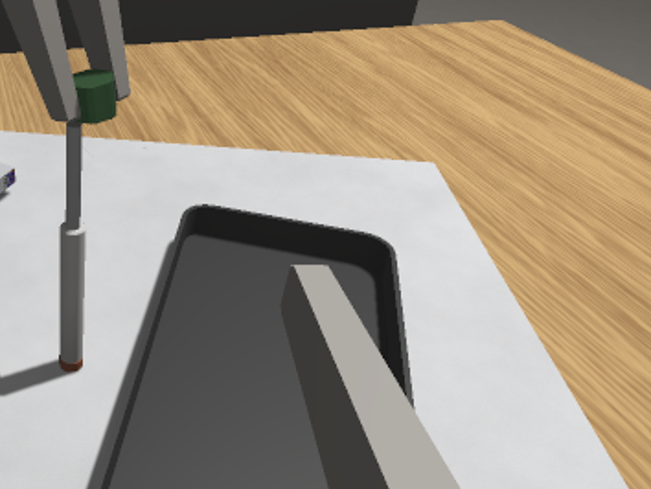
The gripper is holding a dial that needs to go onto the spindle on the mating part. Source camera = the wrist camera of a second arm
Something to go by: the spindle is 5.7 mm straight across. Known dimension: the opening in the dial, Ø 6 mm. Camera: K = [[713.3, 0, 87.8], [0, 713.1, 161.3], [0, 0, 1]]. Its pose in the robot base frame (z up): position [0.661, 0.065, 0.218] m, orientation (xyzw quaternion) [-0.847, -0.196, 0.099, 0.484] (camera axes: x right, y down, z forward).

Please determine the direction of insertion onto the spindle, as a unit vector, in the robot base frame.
[0.00, 0.00, -1.00]
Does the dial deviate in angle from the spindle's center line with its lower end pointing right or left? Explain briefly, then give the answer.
Lower end at (94, 113)
10 mm back along its center line: (91, 88)
If it were straight, that would be at (95, 88)
The difference has a component of 3.7 px left
At about 2.8 px/mm, that's 3.7 / 2.8 = 1.3 mm
Its top leans asin(1.3 / 10) = 7° that way, so its lower end points right
Answer: Right
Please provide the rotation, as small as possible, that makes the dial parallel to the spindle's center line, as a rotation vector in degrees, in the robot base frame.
[-2, 7, 0]
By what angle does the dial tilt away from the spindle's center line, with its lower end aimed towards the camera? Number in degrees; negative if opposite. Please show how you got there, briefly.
If it were straight, the dial would be seen about 63° from end-on
It's seen about 64° from end-on
Its top leans 64 - 63 = 1° farther from the camera, so its lower end points closer to the camera
Answer: +1
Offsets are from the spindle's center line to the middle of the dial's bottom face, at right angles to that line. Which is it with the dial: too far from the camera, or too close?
Too far from the camera, 5.9 mm.
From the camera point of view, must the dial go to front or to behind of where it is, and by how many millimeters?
To front, 5.9 mm
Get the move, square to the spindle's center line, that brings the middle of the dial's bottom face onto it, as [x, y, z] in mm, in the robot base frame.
[-3.9, -8.4, 0.0]
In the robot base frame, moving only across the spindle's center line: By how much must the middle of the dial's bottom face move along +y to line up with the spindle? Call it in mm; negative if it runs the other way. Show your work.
Move right ≈ -7.1 mm, along [0.91, 0.42, 0.00]
Move farther from the camera ≈ -5.9 mm, along [-0.42, 0.91, 0.00]
y: -7.1 × 0.42 + -5.9 × 0.91 = -8.4 mm
Answer: -8.4
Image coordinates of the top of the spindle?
(74, 124)
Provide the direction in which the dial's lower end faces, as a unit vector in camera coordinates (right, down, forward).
[0.11, 0.87, 0.49]
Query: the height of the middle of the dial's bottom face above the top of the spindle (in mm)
1.2
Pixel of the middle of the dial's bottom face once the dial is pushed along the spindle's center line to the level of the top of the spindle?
(94, 116)
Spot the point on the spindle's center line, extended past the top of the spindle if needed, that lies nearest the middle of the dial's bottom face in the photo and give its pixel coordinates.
(74, 120)
